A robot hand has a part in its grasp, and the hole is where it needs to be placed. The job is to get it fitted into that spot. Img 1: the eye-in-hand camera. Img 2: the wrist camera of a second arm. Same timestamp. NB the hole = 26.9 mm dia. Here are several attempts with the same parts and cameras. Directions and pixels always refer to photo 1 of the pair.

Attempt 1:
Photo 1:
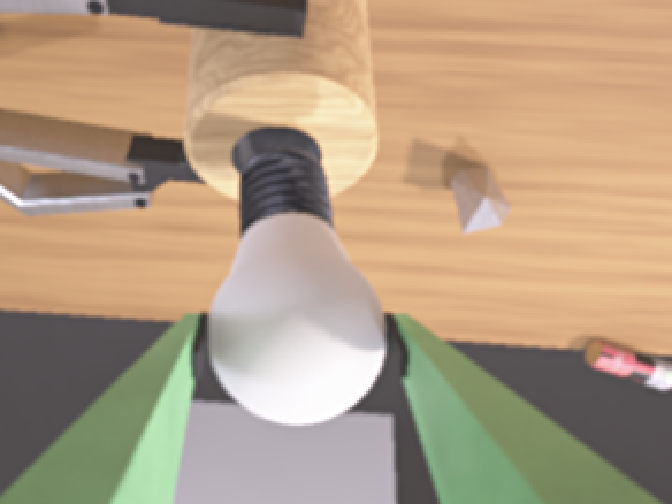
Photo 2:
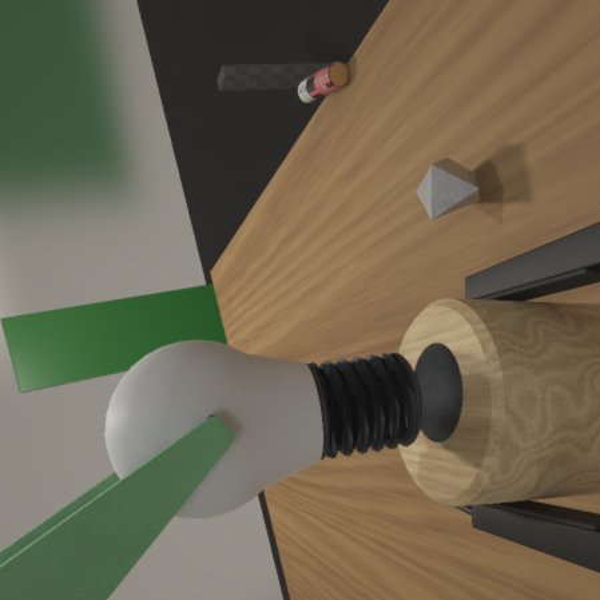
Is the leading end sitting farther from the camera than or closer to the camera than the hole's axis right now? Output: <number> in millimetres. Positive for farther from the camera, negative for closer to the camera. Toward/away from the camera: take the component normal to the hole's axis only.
-1.4
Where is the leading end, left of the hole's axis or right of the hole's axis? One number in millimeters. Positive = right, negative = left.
1.6
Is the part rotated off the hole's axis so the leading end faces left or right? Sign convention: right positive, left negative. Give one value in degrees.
-3
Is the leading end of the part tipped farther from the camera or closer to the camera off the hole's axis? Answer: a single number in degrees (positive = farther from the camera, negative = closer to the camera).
7
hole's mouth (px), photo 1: (276, 157)
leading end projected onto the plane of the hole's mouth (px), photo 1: (282, 154)
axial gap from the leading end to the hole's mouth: 9.0 mm

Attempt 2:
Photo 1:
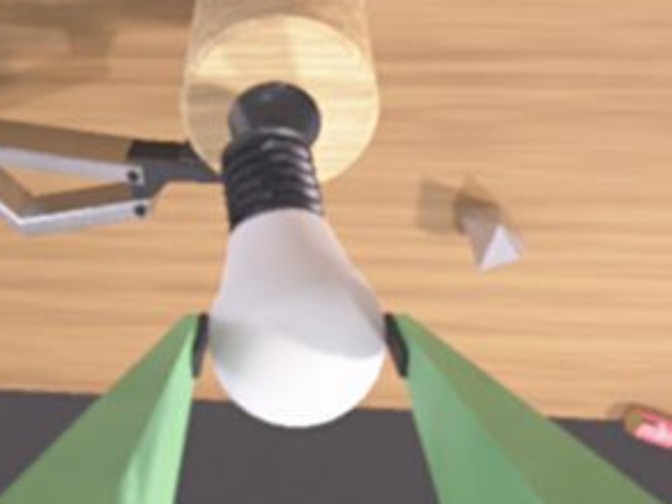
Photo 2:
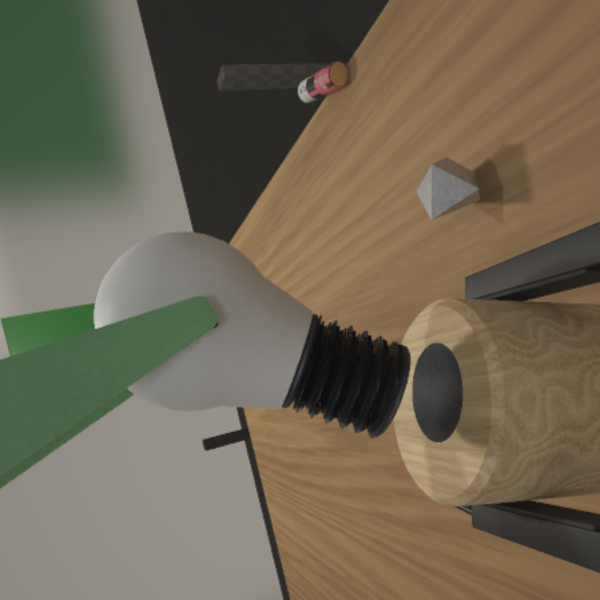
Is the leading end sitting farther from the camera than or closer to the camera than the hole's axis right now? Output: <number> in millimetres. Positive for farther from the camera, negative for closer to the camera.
0.3
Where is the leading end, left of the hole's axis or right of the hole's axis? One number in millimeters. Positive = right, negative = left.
-2.7
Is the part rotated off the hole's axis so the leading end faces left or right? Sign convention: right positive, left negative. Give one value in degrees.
-9
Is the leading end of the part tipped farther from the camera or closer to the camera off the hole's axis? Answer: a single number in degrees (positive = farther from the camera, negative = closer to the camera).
-20
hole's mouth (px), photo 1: (275, 123)
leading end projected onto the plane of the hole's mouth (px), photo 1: (265, 124)
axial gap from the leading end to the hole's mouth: 14.3 mm

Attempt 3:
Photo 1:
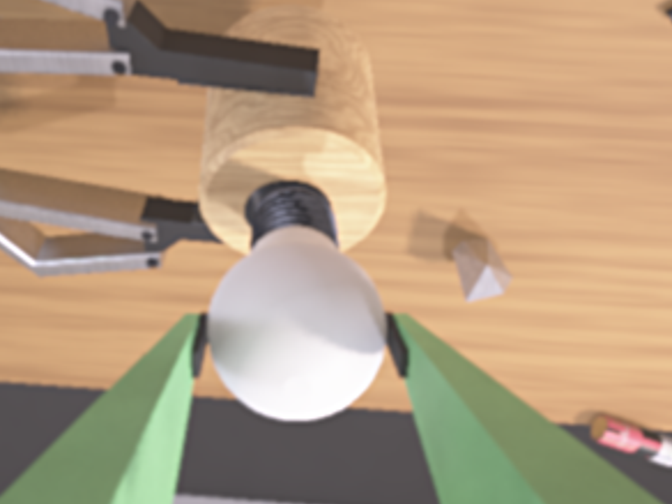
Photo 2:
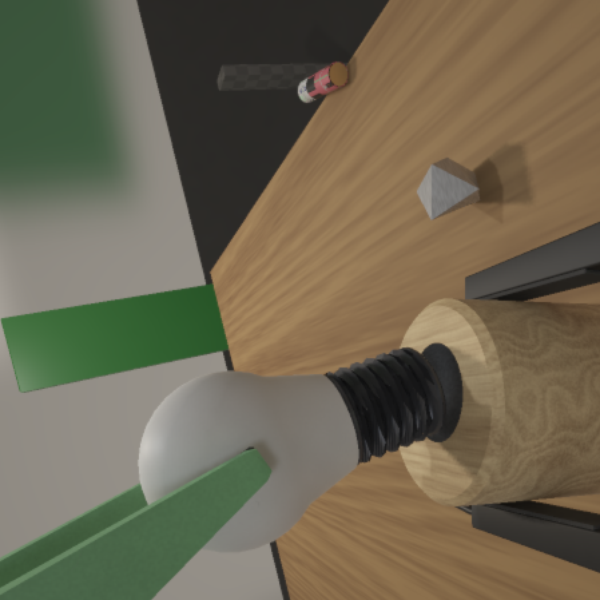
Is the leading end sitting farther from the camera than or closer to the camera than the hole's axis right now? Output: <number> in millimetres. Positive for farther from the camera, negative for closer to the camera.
0.8
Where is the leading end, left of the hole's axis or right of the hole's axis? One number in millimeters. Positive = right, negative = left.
1.8
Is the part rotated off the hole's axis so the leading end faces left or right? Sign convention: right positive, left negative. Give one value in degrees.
0
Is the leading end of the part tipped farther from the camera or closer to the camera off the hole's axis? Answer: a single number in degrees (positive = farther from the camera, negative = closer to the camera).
17
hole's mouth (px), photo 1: (287, 212)
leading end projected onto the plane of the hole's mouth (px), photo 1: (293, 214)
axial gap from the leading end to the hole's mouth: 3.7 mm

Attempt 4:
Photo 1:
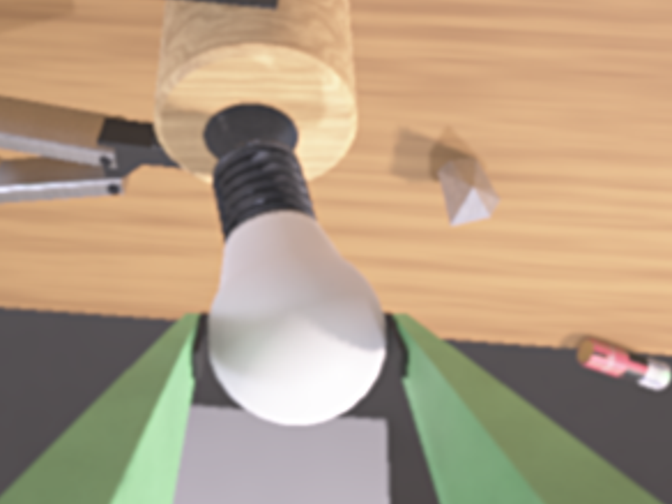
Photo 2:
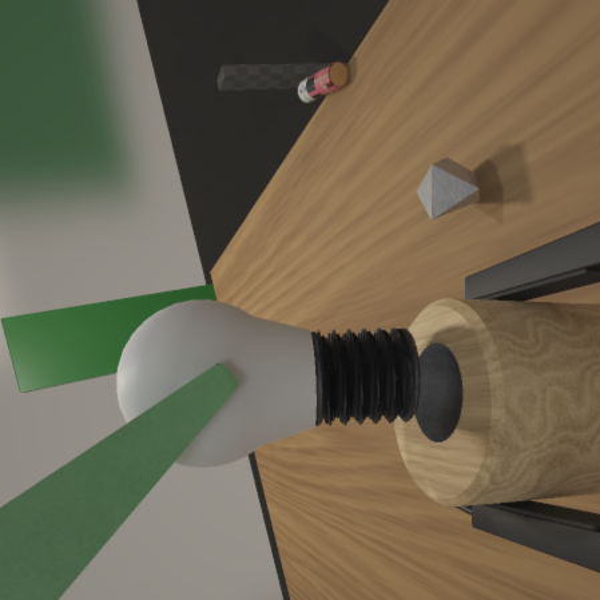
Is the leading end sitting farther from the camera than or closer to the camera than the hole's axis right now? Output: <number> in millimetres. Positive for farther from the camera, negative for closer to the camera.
5.0
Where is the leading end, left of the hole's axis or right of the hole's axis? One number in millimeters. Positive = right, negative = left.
1.3
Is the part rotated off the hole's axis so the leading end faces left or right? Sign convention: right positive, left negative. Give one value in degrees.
-11
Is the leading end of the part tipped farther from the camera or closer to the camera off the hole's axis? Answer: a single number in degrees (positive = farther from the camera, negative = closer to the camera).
2
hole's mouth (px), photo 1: (251, 138)
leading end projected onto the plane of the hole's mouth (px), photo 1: (255, 150)
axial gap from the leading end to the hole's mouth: 7.5 mm
